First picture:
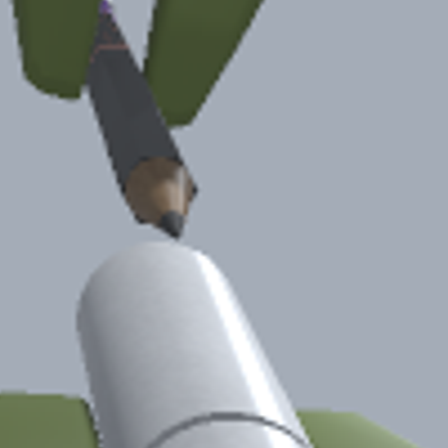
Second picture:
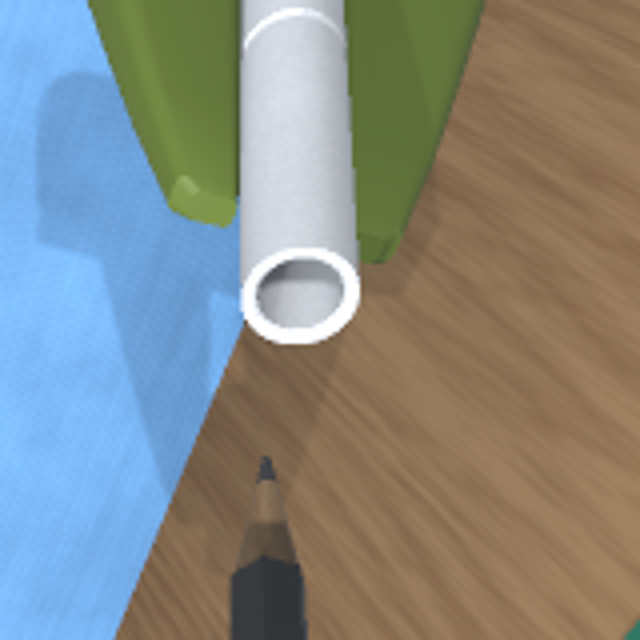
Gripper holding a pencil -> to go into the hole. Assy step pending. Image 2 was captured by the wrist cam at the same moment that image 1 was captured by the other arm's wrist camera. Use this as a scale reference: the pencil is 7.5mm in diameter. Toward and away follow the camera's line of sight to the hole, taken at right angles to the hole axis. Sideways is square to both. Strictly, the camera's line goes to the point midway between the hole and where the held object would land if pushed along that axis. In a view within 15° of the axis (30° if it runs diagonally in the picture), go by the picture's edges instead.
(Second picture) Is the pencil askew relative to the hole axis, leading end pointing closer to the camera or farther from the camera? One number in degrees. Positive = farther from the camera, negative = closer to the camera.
0.8
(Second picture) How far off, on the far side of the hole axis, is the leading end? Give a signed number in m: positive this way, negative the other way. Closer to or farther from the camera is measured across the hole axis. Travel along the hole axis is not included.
-0.0021
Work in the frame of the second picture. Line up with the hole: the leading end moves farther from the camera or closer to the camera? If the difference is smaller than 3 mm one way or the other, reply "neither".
neither
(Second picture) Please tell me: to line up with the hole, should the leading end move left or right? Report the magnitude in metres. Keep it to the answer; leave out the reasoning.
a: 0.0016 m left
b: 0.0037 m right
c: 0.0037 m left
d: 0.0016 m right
b
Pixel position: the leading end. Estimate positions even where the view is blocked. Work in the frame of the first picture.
[176, 234]
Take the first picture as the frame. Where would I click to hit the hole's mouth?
[156, 319]
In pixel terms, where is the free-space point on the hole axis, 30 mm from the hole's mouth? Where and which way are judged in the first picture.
[123, 225]
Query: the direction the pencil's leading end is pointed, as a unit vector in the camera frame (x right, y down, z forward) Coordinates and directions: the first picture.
[-0.04, 0.27, -0.96]
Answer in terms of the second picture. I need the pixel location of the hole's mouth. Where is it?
[300, 297]
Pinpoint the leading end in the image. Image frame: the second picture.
[266, 458]
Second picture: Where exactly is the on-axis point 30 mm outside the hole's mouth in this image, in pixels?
[306, 506]
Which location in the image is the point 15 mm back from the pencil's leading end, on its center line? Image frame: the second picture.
[267, 572]
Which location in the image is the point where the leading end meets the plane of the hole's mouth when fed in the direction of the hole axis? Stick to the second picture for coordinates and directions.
[263, 283]
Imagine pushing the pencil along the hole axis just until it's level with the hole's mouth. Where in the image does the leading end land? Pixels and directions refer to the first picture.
[213, 315]
